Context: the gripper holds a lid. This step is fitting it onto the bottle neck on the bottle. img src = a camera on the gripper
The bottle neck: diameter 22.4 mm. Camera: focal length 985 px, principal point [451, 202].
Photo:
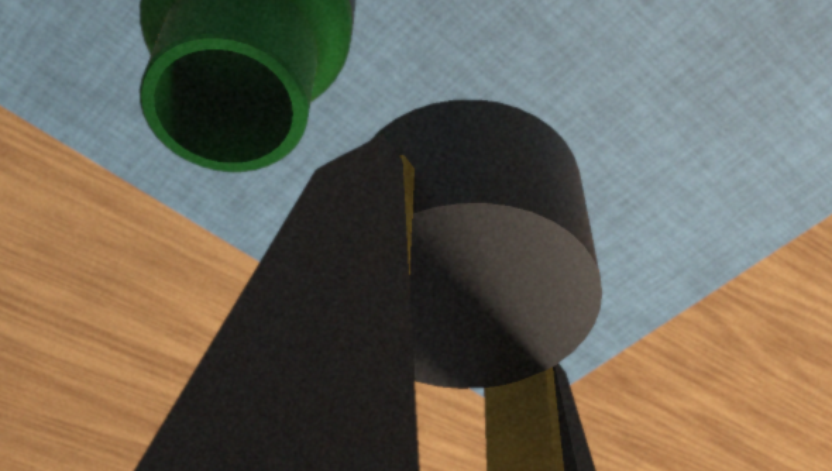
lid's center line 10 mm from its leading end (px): [468, 249]
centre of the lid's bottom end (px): [465, 194]
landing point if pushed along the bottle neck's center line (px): [461, 119]
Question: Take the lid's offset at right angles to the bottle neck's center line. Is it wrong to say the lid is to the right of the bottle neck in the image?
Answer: No
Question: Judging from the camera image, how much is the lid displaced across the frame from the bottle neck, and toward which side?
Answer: 31.7 mm toward the right
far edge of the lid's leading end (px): [447, 276]
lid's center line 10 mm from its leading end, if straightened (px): [468, 249]
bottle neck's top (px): [224, 108]
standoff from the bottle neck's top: 16.0 mm
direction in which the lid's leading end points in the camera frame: [-0.02, -0.64, 0.77]
